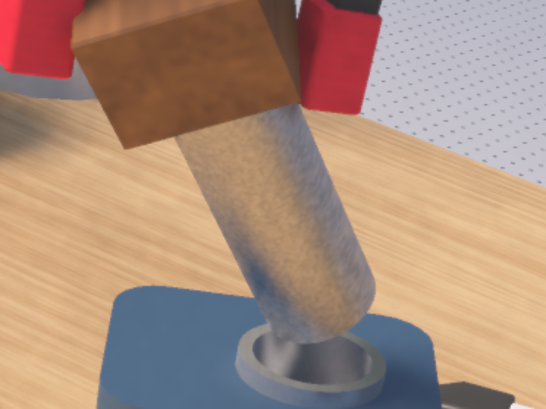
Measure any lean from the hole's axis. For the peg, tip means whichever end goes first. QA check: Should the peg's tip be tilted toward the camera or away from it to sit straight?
The tip should be tilted 22.9° toward the camera.
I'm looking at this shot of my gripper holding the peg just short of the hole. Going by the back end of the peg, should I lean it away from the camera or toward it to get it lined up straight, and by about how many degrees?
Away from the camera, 22.9°
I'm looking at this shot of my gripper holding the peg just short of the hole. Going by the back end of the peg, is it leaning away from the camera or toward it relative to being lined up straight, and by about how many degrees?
Toward the camera, 22.9°
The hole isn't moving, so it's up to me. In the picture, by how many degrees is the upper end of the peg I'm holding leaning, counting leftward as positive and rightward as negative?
24.8°
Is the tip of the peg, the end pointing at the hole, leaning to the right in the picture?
Yes
